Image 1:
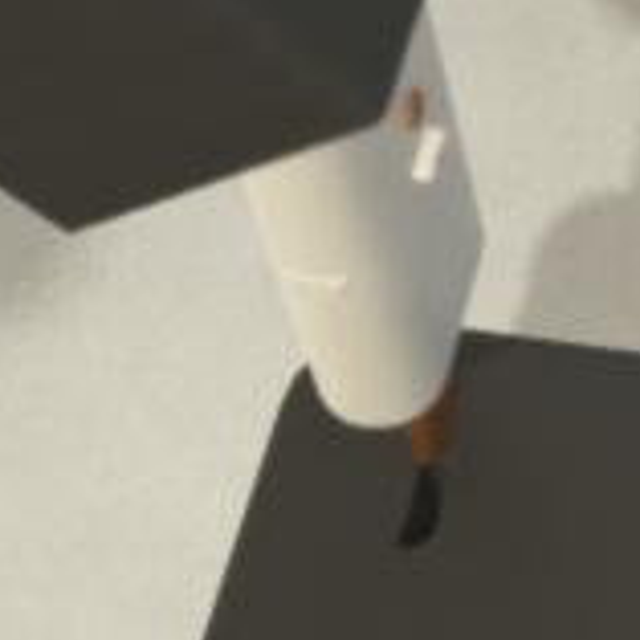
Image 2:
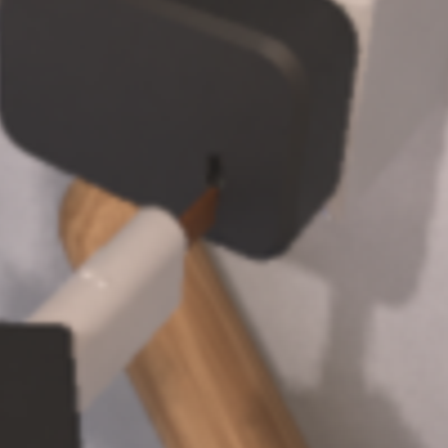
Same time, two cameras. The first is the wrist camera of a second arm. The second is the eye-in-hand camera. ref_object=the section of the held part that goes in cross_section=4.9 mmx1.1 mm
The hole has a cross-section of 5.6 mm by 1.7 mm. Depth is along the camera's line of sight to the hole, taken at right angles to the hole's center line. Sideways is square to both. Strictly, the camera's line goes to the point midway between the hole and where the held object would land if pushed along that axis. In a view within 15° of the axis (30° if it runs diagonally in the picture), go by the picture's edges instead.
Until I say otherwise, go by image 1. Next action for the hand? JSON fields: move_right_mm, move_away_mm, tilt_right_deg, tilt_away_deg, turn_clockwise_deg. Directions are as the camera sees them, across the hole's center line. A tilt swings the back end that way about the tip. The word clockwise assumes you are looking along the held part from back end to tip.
{"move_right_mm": -1.8, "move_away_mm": -3.6, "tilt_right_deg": 0, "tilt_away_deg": 0, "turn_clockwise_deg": 0}
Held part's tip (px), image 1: x=440, y=427
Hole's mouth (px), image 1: x=426, y=498
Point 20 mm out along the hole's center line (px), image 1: x=361, y=300
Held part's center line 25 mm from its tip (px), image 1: x=360, y=165
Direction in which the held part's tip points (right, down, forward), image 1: [0.04, 0.62, 0.79]
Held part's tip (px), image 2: x=212, y=203
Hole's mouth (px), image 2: x=213, y=173
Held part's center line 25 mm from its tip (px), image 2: x=96, y=324
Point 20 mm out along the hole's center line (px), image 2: x=122, y=265
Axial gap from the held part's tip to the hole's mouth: 0.2 mm
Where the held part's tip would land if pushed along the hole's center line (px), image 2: x=213, y=202
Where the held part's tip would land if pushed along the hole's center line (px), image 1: x=440, y=428

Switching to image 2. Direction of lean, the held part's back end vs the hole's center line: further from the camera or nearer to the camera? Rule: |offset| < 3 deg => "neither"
neither

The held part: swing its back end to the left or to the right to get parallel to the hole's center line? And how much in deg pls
0 deg
